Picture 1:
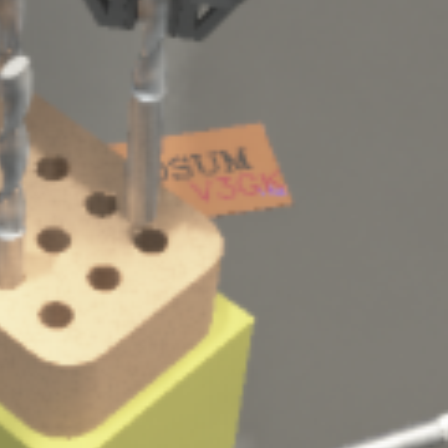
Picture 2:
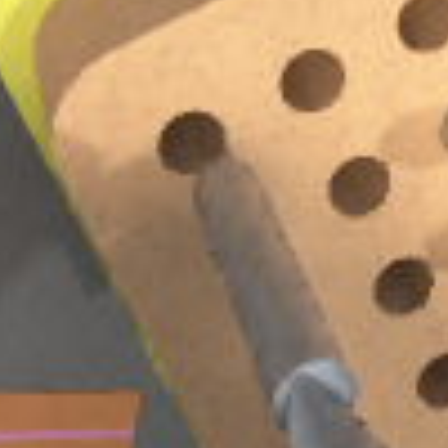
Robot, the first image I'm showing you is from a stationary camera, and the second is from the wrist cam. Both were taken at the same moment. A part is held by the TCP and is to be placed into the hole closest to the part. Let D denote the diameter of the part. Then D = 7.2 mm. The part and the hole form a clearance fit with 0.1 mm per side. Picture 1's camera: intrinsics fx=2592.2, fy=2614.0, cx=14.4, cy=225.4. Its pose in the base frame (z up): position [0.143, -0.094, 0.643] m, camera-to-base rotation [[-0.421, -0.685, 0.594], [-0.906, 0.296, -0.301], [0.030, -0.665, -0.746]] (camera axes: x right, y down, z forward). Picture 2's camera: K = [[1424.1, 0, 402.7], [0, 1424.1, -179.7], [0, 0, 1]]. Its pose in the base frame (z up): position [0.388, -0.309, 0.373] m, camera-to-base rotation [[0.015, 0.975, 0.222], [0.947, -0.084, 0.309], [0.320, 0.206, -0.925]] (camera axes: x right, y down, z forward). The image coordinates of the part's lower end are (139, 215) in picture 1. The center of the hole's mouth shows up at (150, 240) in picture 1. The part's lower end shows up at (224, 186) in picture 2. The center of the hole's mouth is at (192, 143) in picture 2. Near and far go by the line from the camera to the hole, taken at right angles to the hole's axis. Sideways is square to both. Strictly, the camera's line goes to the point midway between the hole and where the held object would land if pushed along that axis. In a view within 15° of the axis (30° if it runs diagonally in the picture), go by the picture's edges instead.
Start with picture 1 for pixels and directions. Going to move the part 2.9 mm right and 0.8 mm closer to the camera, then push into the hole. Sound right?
No. Swing the part's back end 2° closer to the camera, pivoting on its leading end. Then make that move, and slide it straight in.
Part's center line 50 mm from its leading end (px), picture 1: (151, 37)
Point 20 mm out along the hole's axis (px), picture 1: (157, 176)
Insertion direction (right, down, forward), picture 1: [-0.03, 0.67, 0.75]
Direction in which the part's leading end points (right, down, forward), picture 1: [-0.01, 0.69, 0.72]
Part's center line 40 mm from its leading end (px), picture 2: (328, 431)
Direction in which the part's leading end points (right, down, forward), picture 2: [-0.32, -0.25, 0.91]
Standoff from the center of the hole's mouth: 6.7 mm
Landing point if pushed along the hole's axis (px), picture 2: (212, 159)
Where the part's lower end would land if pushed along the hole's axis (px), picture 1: (137, 236)
